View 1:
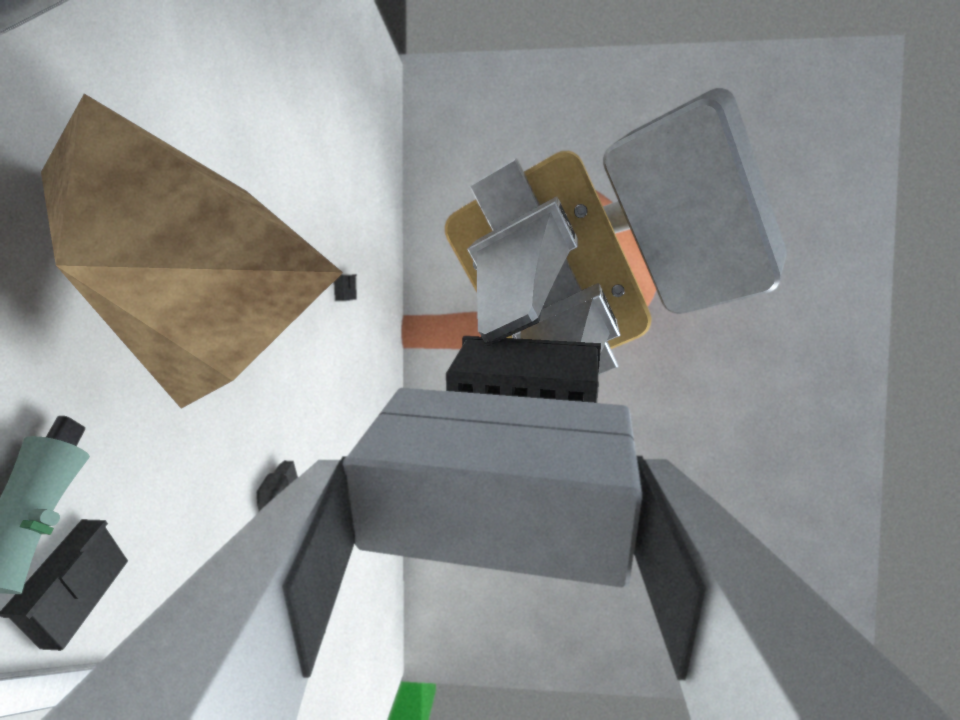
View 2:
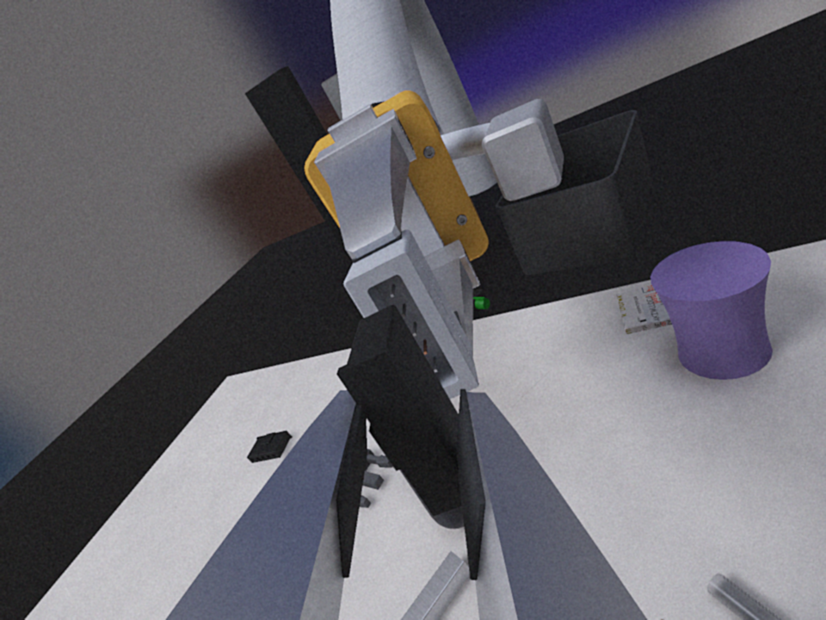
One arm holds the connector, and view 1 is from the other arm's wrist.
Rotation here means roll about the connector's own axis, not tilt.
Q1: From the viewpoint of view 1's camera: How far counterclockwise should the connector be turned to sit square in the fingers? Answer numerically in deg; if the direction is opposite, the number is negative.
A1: 28
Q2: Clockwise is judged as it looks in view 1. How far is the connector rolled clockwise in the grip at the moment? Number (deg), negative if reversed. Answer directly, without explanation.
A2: 28
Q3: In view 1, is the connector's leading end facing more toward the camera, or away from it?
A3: toward
